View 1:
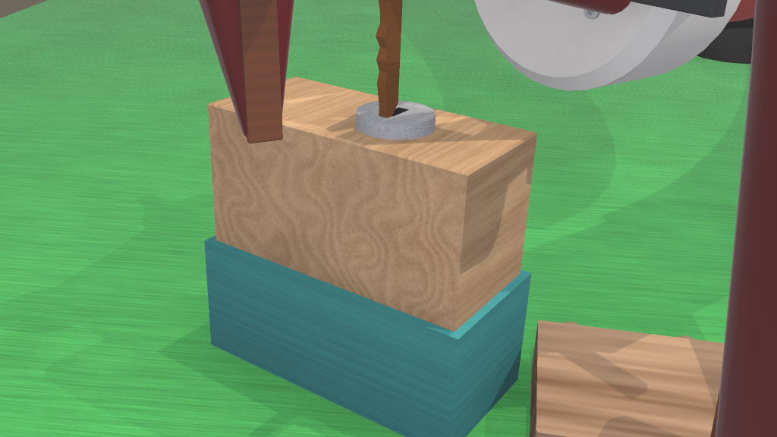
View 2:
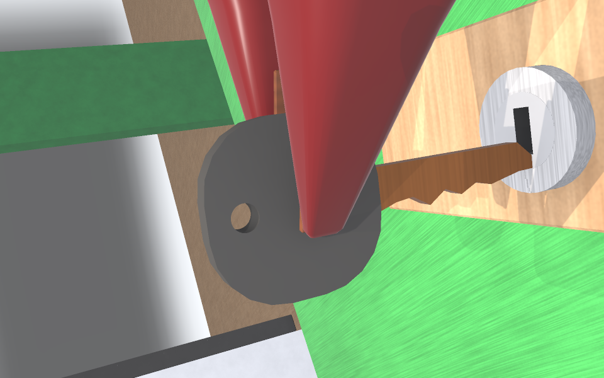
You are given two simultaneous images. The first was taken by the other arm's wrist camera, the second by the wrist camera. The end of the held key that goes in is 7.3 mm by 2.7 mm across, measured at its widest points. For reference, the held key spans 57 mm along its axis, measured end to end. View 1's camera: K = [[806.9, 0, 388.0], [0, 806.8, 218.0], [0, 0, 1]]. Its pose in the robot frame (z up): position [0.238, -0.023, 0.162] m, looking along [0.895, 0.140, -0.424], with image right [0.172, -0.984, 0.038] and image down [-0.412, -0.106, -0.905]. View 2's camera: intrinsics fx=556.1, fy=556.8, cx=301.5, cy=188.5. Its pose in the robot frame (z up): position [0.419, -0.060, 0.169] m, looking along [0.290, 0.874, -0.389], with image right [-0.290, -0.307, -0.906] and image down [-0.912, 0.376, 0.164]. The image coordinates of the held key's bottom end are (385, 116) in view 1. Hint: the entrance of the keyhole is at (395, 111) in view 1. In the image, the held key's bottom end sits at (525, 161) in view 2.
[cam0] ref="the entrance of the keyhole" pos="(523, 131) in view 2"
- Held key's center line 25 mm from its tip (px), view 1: (388, 20)
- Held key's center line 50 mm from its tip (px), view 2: (252, 214)
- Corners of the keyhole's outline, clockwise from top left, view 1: (382, 114), (398, 107), (409, 109), (393, 116)
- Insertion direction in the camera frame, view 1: [-0.04, 0.90, 0.42]
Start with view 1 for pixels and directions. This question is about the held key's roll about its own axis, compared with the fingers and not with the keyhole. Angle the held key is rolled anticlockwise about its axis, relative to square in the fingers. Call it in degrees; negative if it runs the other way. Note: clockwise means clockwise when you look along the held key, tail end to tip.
17
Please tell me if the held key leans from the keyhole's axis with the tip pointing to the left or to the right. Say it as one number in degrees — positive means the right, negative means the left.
0
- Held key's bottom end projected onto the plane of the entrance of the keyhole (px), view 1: (385, 116)
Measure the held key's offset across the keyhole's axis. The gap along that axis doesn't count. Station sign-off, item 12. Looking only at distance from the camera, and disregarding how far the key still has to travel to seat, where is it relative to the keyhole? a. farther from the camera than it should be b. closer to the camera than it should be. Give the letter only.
b
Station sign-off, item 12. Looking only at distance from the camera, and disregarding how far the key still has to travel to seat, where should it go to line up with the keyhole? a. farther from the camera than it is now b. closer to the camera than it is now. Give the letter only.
a
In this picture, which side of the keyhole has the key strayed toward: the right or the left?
It has strayed toward the left.
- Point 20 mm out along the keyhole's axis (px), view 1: (399, 37)
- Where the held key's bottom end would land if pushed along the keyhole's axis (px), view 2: (526, 161)
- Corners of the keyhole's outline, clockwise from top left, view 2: (513, 108), (528, 106), (533, 154), (517, 154)
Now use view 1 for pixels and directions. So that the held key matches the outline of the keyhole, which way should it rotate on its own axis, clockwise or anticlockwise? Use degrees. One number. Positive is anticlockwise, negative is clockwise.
2
